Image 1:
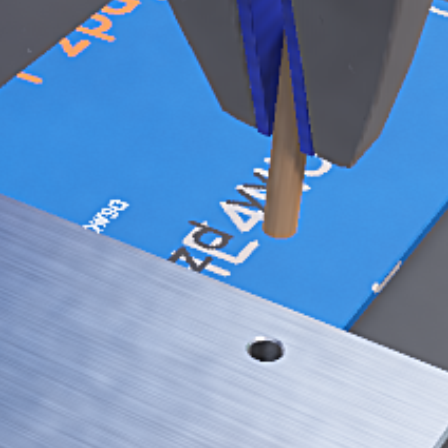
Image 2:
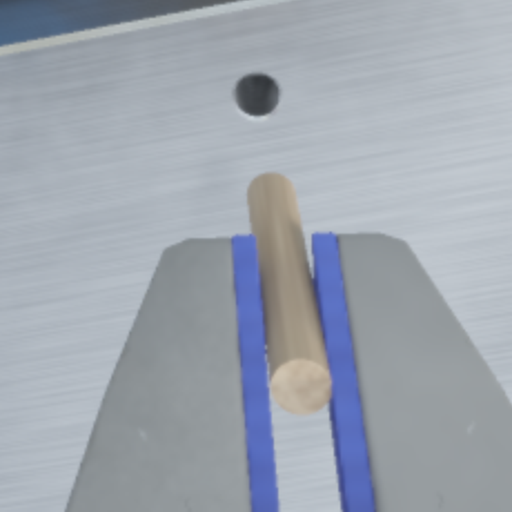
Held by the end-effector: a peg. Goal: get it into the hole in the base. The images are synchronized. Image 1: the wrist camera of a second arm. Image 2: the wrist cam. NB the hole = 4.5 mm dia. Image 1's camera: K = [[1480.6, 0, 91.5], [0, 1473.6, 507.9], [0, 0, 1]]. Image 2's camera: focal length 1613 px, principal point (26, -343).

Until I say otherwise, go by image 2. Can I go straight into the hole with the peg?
Yes. It's lined up and straight, so push it straight in.
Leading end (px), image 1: (279, 228)
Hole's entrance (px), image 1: (265, 349)
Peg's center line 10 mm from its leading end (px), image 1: (288, 159)
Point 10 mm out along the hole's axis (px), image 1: (272, 289)
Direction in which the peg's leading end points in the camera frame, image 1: [-0.01, 0.68, 0.74]
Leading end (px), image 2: (271, 195)
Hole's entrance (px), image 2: (257, 96)
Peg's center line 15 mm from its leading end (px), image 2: (286, 290)
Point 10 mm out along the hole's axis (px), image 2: (264, 143)
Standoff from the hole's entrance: 19.6 mm
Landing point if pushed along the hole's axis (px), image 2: (257, 97)
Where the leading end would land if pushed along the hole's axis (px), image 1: (265, 349)
